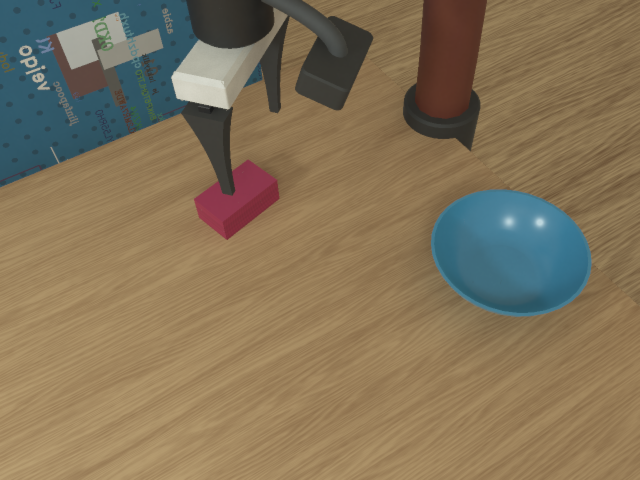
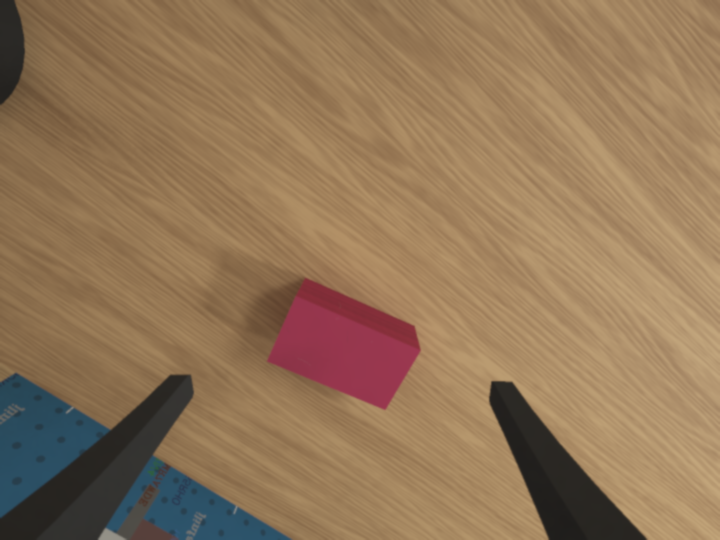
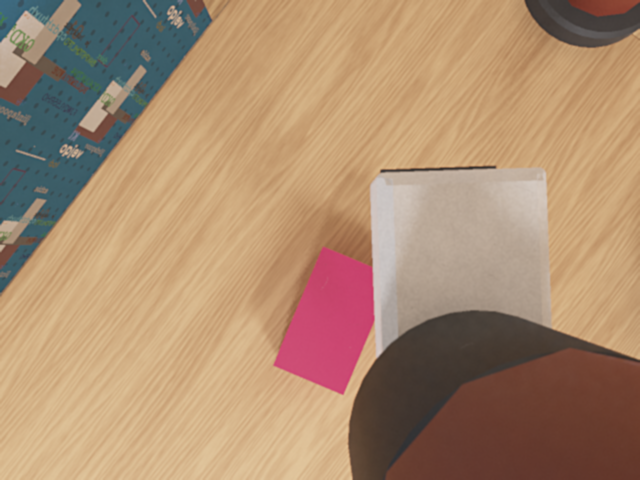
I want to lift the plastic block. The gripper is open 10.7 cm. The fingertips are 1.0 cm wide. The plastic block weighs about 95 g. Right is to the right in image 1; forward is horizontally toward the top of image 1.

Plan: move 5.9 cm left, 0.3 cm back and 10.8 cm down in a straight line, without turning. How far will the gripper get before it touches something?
About 8.1 cm
